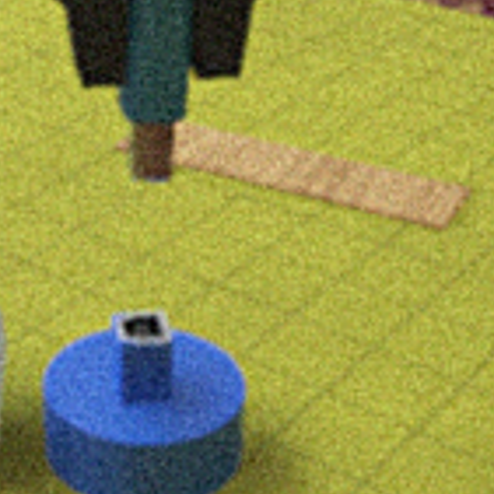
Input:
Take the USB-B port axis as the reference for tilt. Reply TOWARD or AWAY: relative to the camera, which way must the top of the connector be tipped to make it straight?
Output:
TOWARD
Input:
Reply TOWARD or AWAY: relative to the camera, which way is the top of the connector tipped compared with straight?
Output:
AWAY
